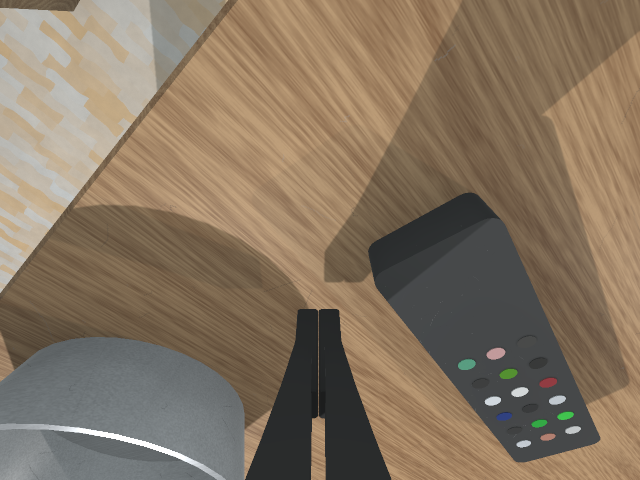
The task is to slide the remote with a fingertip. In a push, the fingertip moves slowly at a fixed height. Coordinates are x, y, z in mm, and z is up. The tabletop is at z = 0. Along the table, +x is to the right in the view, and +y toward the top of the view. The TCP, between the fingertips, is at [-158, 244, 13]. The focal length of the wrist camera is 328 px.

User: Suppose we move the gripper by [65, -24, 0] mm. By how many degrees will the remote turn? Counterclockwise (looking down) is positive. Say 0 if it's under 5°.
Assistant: -14
